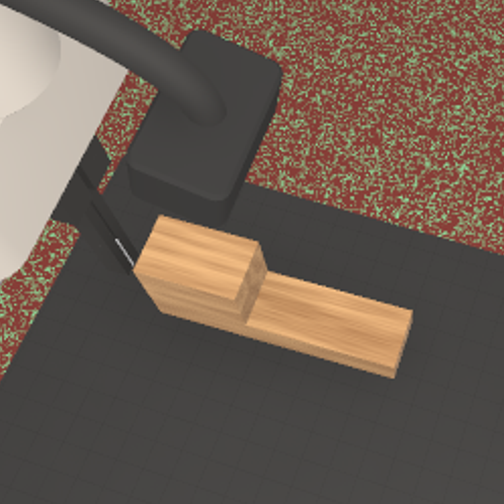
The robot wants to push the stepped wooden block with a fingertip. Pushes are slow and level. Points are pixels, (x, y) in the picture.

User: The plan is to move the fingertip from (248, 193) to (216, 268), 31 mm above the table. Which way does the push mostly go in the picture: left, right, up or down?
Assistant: down

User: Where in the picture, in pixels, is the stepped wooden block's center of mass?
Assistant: (251, 295)

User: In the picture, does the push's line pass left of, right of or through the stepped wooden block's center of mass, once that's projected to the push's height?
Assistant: Left of it

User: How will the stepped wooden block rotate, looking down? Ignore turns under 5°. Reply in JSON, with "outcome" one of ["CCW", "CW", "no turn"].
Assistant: {"outcome": "CCW"}
